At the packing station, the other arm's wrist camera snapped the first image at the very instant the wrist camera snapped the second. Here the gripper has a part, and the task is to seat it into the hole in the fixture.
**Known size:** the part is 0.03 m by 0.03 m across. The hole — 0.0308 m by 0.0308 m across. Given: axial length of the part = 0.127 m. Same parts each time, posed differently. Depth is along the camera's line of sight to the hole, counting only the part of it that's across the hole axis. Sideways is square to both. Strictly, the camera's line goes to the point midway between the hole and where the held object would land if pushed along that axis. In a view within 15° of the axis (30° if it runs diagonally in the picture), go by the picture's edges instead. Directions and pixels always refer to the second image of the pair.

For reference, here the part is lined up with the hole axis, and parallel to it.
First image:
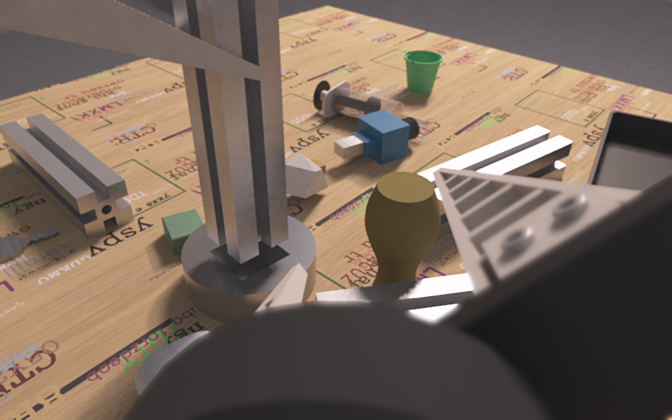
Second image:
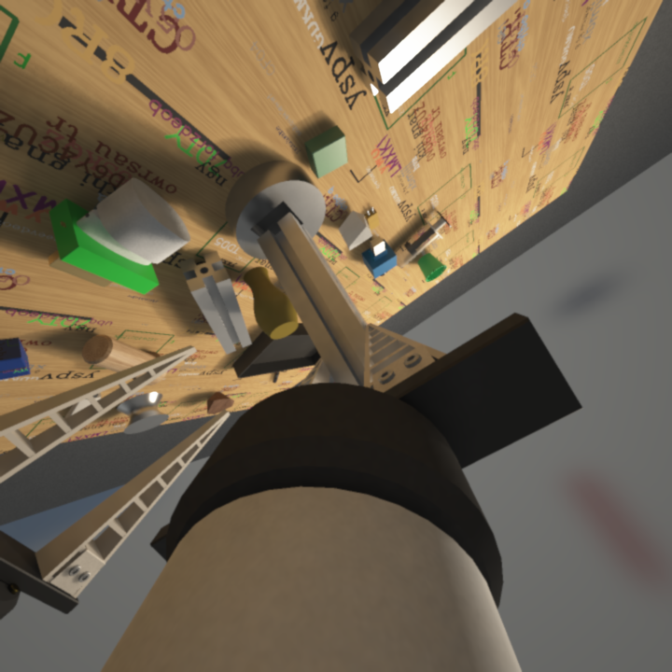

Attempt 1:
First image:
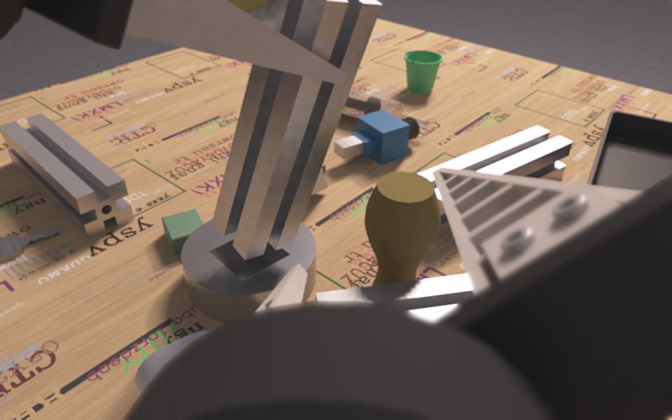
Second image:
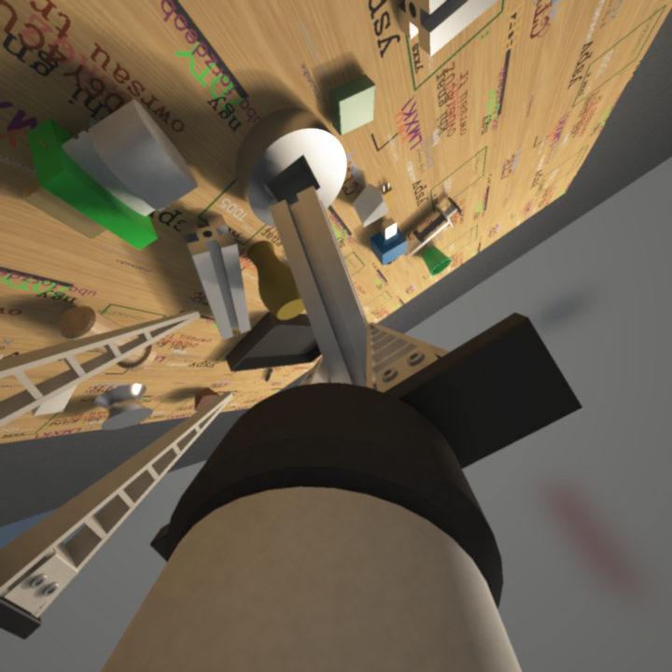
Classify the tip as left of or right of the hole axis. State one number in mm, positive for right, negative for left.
-4.9
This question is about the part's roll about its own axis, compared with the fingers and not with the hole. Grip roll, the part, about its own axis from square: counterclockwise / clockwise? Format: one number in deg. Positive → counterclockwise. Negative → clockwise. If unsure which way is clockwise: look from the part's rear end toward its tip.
-2.9
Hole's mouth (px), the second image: [293, 186]
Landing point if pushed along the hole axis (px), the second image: [288, 191]

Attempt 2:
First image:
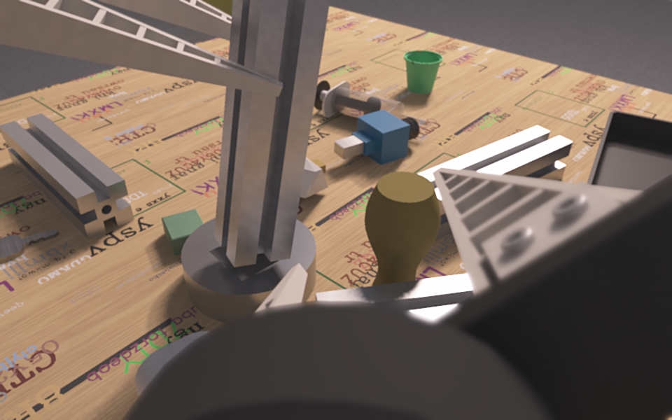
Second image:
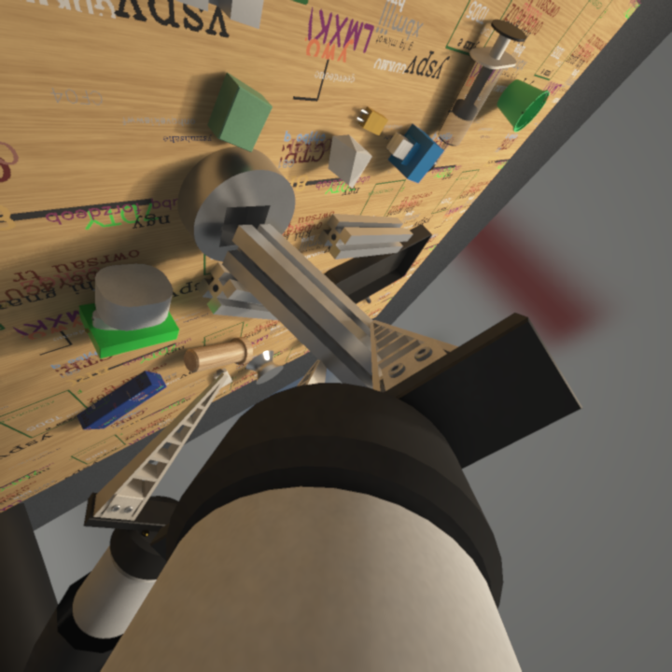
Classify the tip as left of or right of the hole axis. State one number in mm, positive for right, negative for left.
-5.8
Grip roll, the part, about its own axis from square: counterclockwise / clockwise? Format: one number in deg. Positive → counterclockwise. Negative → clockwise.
+21.6
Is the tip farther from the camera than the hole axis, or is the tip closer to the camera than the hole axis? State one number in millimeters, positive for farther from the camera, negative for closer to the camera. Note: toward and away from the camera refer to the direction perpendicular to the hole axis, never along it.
+3.5
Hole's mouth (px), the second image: [244, 226]
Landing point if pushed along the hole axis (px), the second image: [239, 234]

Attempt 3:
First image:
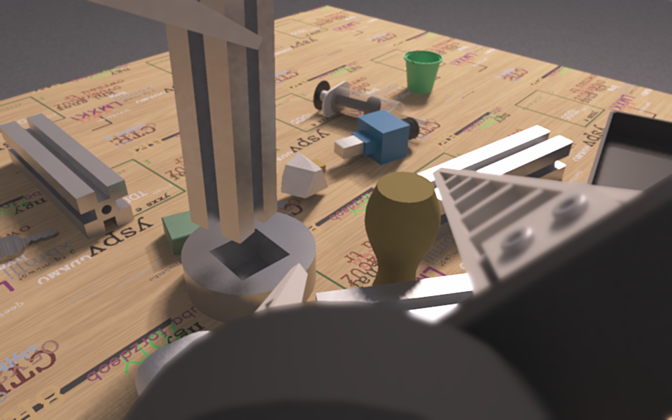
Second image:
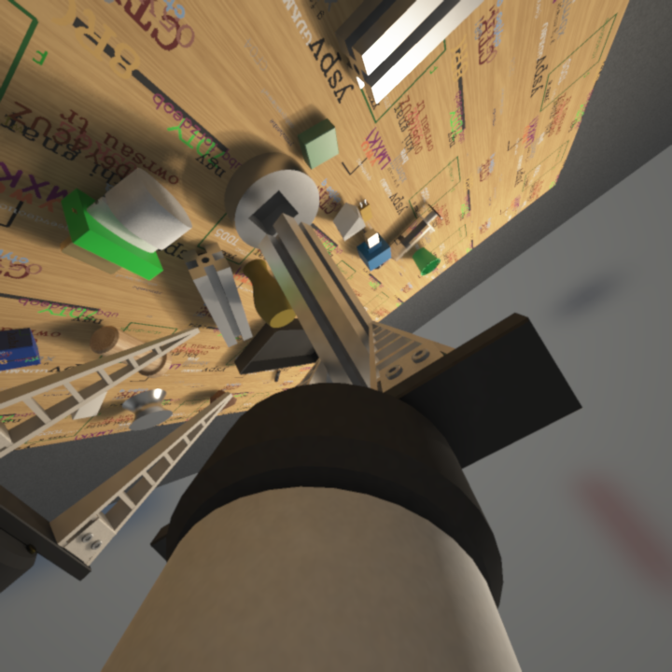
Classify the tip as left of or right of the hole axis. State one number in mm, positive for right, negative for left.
-1.6
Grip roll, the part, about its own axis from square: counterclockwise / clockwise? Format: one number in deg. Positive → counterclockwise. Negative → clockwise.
+17.1
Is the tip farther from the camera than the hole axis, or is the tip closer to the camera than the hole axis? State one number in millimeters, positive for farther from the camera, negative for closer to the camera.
-6.5
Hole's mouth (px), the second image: [274, 215]
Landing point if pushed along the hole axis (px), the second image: [269, 211]

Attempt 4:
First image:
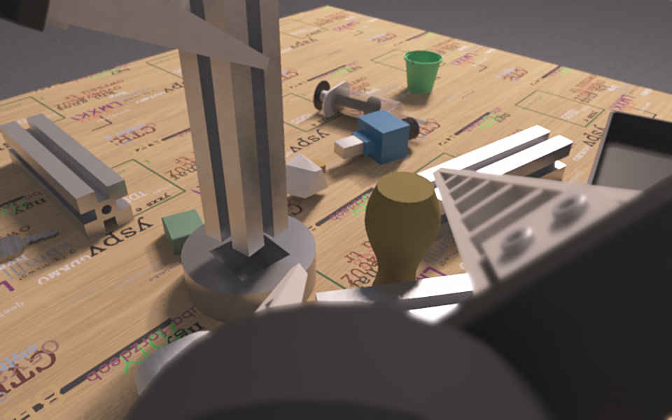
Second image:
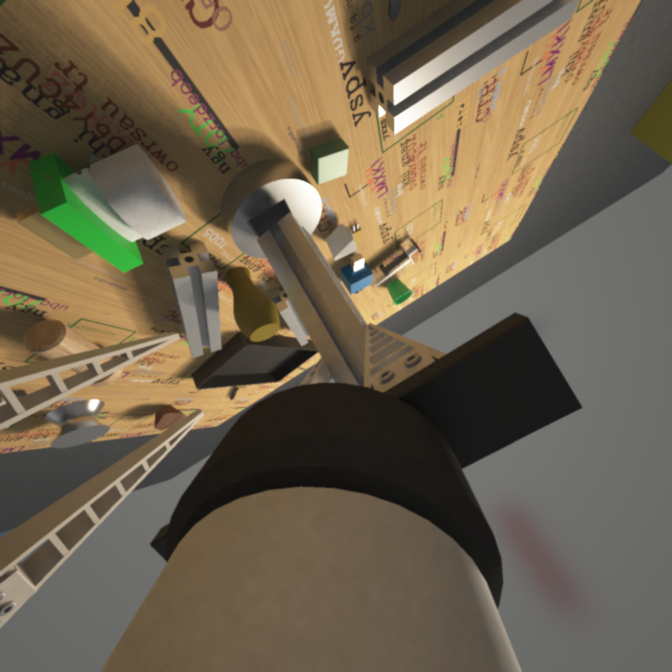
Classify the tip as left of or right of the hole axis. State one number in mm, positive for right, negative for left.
+1.7
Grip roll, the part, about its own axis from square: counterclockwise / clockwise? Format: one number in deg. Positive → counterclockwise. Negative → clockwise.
0.0
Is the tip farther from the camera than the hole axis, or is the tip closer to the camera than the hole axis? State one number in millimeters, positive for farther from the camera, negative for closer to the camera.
+1.3
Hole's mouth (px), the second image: [273, 223]
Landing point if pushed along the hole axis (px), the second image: [276, 223]

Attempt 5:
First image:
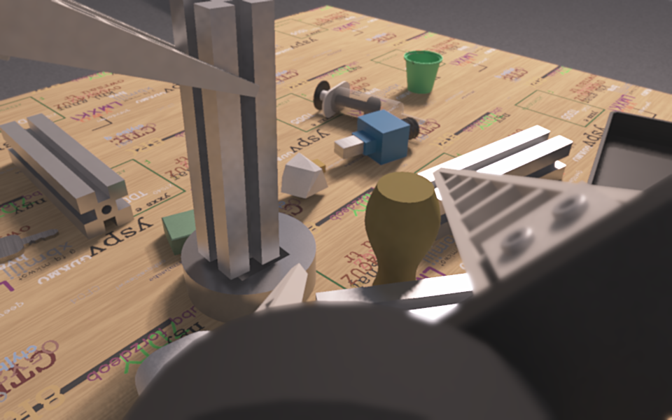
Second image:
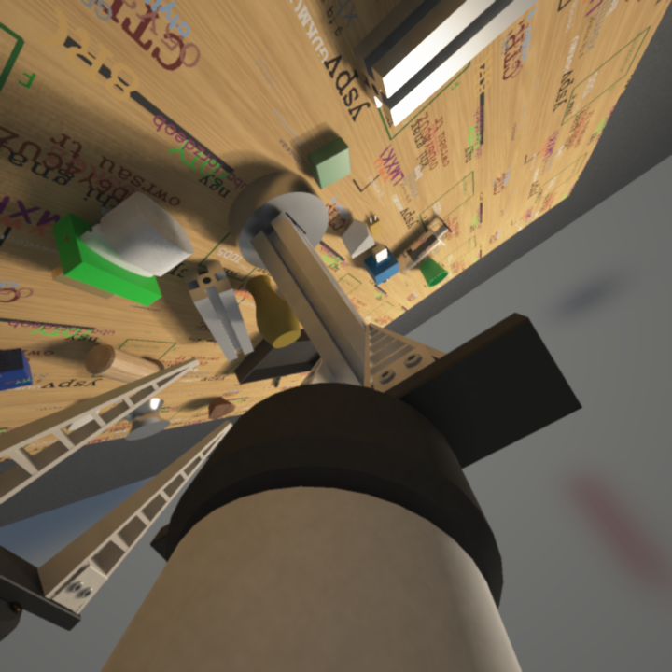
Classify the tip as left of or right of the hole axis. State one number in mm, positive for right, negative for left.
-2.0
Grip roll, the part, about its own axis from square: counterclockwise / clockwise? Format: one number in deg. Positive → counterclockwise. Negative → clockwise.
+0.3
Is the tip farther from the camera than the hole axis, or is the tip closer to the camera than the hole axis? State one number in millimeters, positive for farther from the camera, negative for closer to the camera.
-6.6
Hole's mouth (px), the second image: [280, 236]
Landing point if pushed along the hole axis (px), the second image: [275, 232]
